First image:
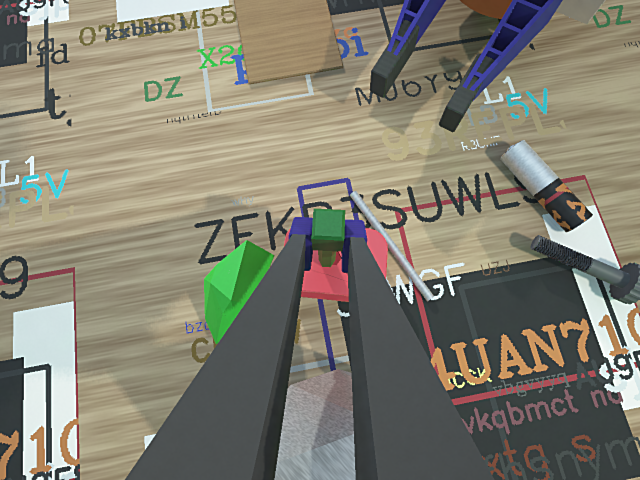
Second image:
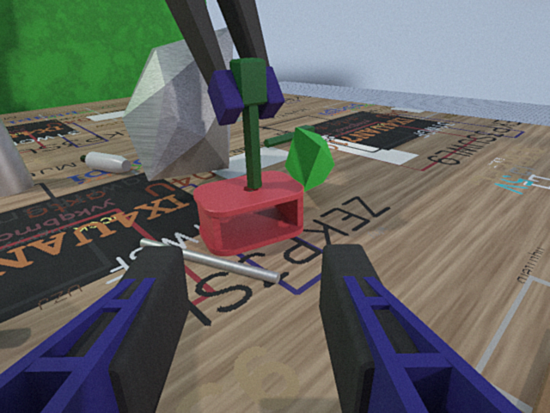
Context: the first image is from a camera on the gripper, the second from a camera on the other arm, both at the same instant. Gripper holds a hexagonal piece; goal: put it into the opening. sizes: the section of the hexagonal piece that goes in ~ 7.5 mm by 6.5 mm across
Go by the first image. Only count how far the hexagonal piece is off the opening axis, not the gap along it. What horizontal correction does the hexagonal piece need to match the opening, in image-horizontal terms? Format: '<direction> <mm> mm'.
right 3 mm
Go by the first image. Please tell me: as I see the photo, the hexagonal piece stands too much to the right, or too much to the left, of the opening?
Too much to the left
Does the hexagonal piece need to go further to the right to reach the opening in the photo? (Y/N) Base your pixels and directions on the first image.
Y
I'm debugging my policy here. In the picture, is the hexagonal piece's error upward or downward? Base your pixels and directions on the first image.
Downward
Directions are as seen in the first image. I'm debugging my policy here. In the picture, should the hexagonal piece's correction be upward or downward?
Upward
